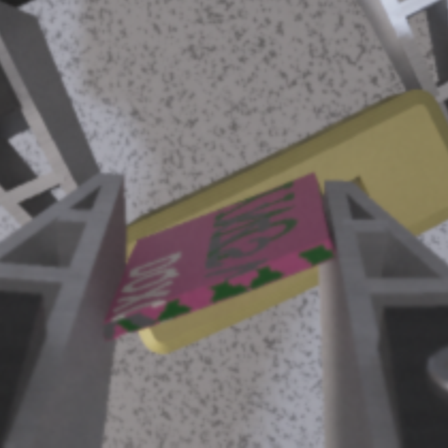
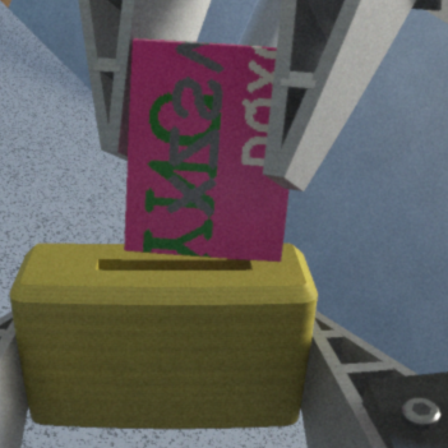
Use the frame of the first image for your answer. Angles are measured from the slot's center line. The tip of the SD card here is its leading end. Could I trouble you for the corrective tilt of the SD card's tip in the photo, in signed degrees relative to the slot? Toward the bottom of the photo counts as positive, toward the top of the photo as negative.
+8.8°
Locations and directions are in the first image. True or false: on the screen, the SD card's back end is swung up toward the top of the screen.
False
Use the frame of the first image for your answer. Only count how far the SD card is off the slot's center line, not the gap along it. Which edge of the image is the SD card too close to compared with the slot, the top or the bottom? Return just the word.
top
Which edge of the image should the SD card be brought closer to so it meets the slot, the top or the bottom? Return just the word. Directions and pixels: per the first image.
bottom
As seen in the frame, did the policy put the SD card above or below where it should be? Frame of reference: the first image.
Above
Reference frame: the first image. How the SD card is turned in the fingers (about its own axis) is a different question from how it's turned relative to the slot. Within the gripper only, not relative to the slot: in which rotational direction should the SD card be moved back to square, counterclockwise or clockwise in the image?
Clockwise
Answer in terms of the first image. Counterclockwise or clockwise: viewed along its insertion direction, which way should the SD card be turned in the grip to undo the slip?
It should be turned clockwise in the grip.
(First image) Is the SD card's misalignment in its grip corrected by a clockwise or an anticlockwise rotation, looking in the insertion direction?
Clockwise
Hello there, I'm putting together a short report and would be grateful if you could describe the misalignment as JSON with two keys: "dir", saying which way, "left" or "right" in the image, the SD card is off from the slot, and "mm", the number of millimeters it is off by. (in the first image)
{"dir": "left", "mm": 6.2}
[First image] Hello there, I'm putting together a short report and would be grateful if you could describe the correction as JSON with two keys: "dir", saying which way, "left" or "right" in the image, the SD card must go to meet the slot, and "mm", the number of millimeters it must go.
{"dir": "right", "mm": 6.2}
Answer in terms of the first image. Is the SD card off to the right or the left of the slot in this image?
The left
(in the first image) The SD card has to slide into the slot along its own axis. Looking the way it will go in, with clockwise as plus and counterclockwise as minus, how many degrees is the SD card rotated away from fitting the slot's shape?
+3.9°
